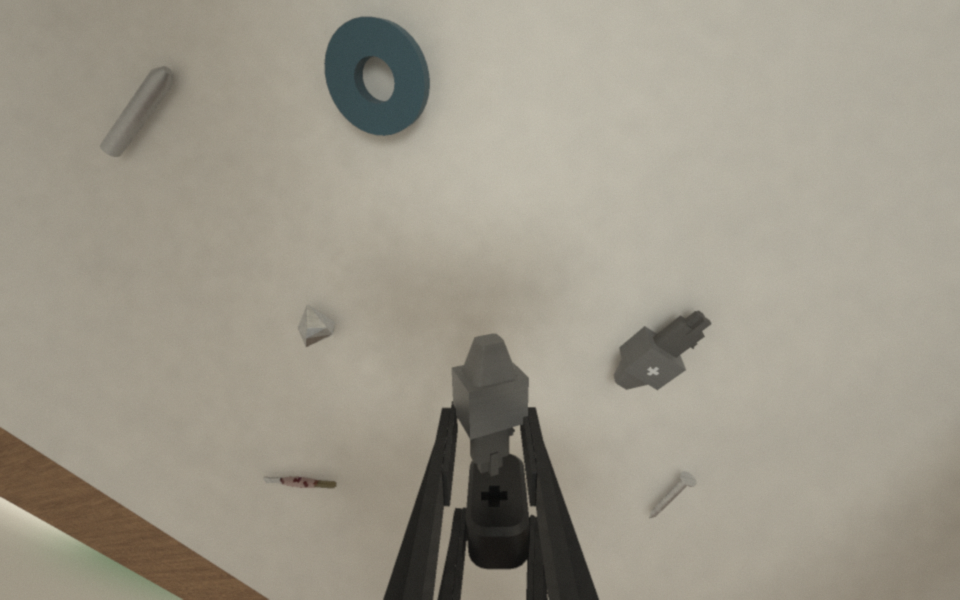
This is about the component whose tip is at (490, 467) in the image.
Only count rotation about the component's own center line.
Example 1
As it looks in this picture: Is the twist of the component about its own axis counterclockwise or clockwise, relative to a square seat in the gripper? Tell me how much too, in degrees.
counterclockwise, 23°
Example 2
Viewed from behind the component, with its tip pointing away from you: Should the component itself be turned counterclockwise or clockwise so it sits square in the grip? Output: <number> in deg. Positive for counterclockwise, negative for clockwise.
-23
